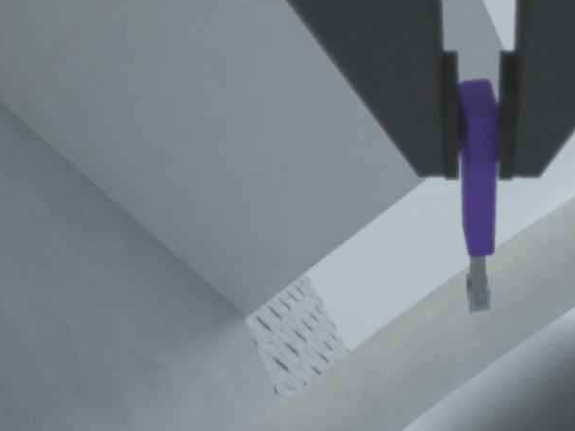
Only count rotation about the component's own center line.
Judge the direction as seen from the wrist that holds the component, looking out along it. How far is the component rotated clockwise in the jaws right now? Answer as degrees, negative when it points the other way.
-10
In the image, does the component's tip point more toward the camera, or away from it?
away
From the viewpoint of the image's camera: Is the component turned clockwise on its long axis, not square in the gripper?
no
